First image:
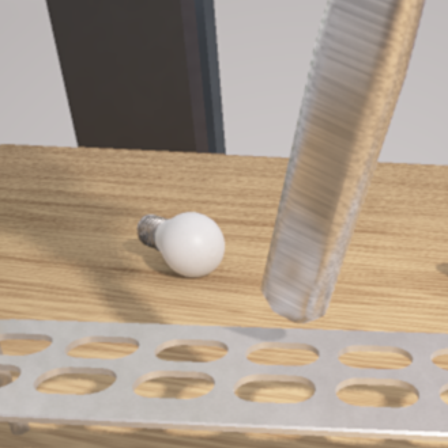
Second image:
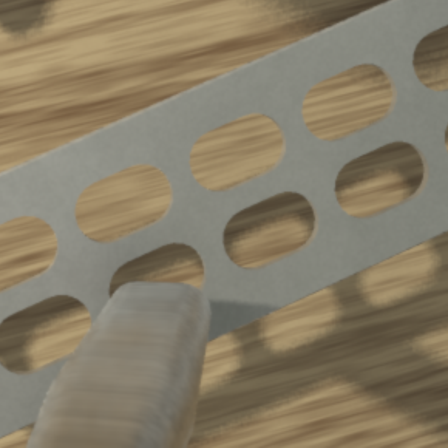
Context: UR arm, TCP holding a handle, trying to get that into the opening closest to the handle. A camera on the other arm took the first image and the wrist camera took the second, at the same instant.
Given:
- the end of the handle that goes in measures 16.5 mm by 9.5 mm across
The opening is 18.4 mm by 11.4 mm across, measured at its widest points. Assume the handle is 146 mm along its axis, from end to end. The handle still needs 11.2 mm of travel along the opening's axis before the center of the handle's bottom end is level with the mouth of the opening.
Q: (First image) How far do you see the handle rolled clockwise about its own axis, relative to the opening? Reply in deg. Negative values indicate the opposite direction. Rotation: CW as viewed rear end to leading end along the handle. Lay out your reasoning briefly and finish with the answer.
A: Across its leading end, its midline runs from (272, 302) to (307, 321)
Matched to the opening, that would run from (269, 306) to (310, 317)
So it's rolled about 22° clockwise
Answer: 22

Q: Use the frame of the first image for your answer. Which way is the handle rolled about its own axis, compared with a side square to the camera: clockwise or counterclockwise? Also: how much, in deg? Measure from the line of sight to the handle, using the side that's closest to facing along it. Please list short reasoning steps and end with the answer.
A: Across its leading end, its midline runs from (272, 302) to (307, 321)
Square to the camera, that would run from (269, 306) to (310, 317)
So it's rolled about 20° clockwise
Answer: clockwise, 20 deg

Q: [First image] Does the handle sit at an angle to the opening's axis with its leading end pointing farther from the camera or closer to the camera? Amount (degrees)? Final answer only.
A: farther, 12 deg

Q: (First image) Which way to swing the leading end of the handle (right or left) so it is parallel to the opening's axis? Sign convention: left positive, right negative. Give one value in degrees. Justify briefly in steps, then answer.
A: Leading end at (290, 312)
50 mm back along its center line: (353, 83)
If it were straight, that would be at (284, 64)
The difference has a component of 65.2 px right
At about 5.62 px/mm, that's 65.2 / 5.62 = 11.6 mm
Its rear end leans asin(11.6 / 50) = 13° that way, so its leading end points left
Answer: -13

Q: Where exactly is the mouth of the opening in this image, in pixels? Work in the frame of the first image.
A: (282, 353)

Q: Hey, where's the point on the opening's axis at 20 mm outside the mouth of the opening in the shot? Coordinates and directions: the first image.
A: (280, 276)

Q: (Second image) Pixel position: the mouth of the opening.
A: (157, 282)

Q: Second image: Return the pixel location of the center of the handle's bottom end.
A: (162, 306)

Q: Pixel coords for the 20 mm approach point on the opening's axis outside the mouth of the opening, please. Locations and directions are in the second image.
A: (185, 314)

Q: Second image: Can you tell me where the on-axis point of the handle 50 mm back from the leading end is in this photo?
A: (123, 399)

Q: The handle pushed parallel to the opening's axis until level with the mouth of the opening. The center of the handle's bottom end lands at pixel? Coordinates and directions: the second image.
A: (148, 288)

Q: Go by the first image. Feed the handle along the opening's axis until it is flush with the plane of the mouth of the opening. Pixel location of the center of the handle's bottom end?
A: (290, 353)
